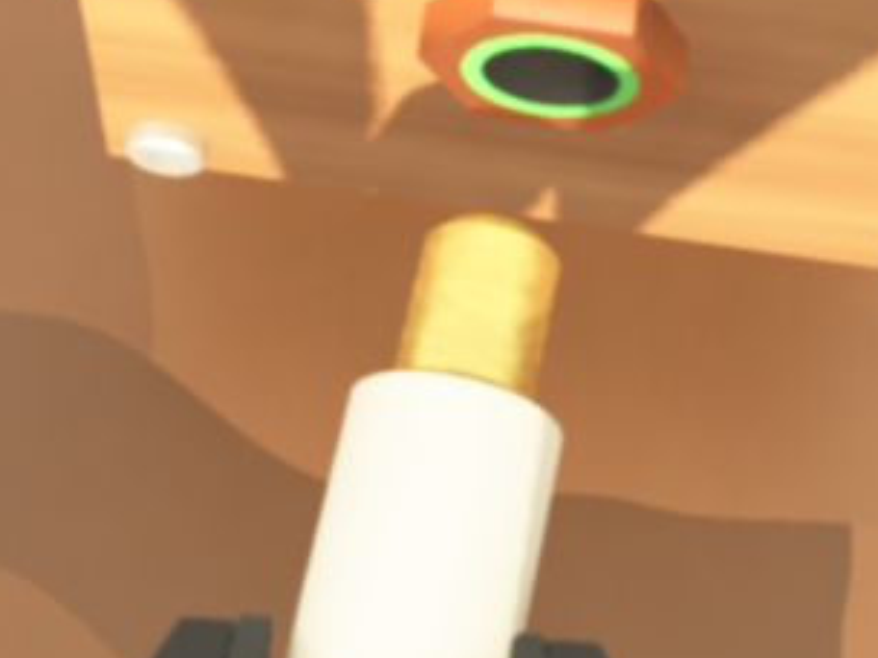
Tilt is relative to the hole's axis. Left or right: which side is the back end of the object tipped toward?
Left

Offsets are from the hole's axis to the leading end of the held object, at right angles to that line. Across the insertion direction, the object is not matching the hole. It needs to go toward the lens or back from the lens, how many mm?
Toward the lens, 5 mm.

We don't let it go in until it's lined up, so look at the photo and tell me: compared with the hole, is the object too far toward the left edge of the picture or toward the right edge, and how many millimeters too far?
Toward the left edge, 2 mm

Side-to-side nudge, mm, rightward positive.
2 mm

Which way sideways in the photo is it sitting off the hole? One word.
left

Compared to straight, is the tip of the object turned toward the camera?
No

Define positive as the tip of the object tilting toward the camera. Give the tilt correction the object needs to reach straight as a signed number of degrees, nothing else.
4
